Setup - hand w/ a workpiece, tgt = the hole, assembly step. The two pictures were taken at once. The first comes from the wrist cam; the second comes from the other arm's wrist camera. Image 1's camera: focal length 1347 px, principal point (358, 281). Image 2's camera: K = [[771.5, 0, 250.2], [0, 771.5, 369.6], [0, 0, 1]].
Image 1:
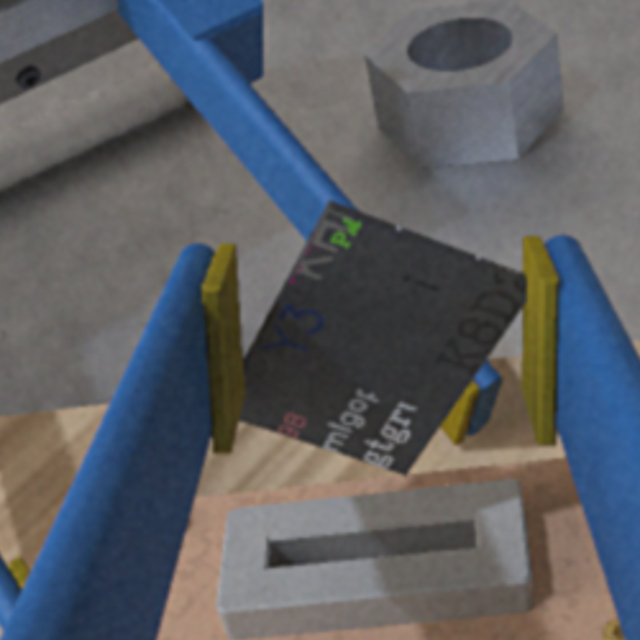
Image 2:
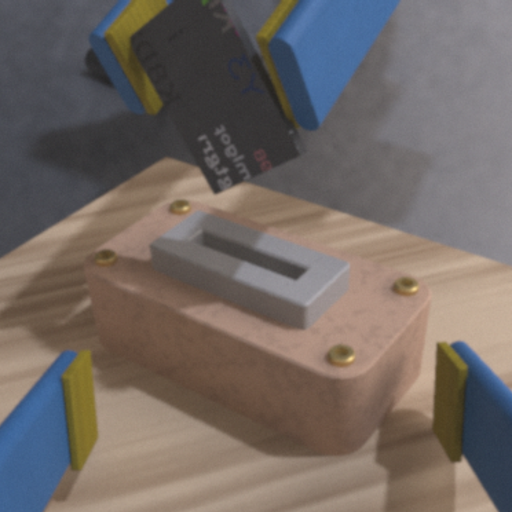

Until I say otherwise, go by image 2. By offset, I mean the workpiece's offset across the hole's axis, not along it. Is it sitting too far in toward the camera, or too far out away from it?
Too far in toward the camera
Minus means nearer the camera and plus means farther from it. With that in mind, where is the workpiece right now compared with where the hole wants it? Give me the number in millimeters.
-2.5 mm
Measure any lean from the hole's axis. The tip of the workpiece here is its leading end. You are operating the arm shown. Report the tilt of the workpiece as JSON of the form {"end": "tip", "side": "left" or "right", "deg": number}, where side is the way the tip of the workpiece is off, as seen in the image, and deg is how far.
{"end": "tip", "side": "right", "deg": 26.8}
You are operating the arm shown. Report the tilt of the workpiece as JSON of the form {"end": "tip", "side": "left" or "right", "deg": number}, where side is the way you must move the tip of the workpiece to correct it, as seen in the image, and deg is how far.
{"end": "tip", "side": "left", "deg": 26.8}
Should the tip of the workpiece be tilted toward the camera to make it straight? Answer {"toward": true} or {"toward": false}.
{"toward": false}
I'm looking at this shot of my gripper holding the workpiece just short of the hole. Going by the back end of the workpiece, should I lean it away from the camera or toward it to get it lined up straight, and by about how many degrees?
Toward the camera, 22.1°
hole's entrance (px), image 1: (371, 541)
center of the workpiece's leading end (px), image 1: (313, 440)
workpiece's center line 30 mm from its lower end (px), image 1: (426, 257)
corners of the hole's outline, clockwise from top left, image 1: (269, 538), (474, 517), (476, 545), (267, 566)
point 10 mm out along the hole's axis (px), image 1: (357, 488)
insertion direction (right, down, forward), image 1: [0.17, 0.77, 0.61]
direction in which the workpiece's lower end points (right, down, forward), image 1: [-0.41, 0.71, 0.57]
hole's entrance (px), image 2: (246, 253)
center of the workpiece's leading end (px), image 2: (258, 174)
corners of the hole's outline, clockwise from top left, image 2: (189, 239), (202, 229), (308, 267), (295, 279)
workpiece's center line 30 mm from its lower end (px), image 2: (173, 17)
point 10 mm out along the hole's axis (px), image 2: (244, 209)
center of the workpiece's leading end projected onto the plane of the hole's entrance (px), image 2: (261, 259)
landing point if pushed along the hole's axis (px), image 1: (341, 542)
